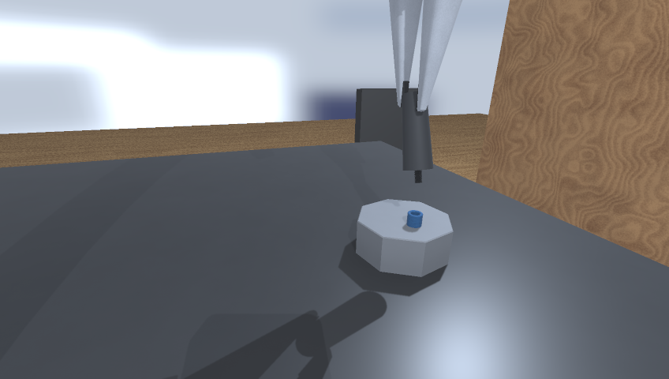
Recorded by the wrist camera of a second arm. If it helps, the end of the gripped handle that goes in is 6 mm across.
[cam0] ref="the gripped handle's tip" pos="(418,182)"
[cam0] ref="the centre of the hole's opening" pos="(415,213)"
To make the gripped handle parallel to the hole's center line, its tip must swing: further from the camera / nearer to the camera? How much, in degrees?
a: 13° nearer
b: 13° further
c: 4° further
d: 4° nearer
b

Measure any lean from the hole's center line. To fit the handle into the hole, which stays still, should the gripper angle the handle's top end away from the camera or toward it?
Angle the top end 13 degrees toward the camera.

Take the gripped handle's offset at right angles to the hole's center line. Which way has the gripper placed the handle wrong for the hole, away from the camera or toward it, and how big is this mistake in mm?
Toward the camera, 3.2 mm.

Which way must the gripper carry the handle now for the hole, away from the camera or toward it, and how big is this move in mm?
Away from the camera, 3.2 mm.

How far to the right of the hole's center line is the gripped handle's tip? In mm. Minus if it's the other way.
-0.2

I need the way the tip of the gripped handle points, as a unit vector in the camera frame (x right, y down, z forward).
[0.08, 0.99, 0.11]

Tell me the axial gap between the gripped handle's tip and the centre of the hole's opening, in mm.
27.5

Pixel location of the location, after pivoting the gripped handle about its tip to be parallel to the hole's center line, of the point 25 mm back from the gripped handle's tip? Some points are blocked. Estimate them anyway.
(422,151)

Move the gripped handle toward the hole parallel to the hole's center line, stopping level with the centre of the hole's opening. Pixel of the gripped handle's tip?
(414,214)

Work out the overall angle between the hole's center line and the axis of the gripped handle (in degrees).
16
